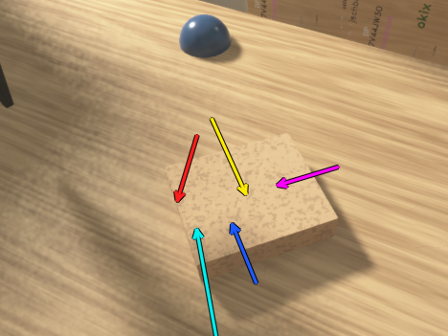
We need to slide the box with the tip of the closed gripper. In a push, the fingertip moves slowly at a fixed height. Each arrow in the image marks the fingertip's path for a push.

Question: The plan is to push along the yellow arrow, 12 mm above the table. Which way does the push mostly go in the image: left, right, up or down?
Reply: down

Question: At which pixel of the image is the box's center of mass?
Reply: (248, 201)

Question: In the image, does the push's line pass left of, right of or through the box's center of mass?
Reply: Through it

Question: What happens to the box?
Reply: It slides along with almost no turn.
